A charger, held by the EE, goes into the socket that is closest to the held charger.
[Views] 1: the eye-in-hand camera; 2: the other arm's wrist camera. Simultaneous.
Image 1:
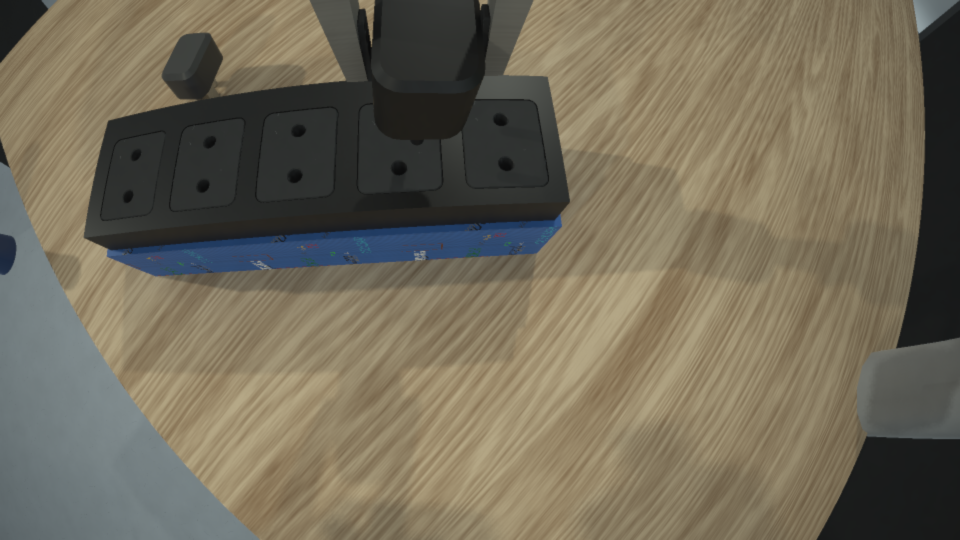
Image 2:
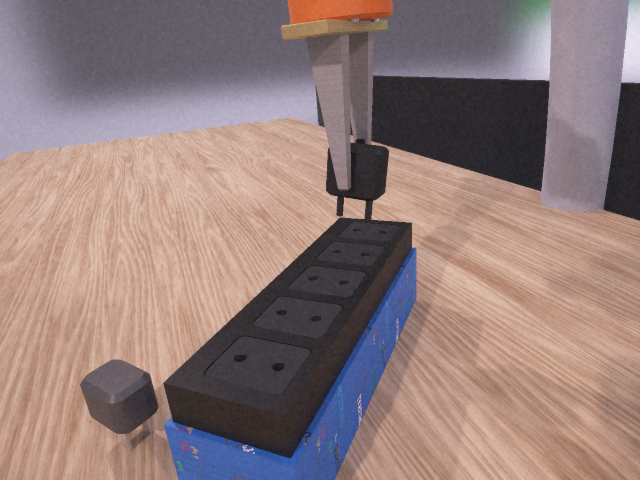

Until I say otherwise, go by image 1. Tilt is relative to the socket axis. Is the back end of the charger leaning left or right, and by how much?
Right, 4.0°

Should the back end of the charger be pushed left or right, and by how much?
Left, 4.0°

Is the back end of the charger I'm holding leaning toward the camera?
Yes.

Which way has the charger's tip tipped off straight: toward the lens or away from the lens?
Away from the lens, by 6.0°.

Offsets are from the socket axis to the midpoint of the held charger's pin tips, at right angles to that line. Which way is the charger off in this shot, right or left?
It's off to the right.

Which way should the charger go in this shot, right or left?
It should go left.
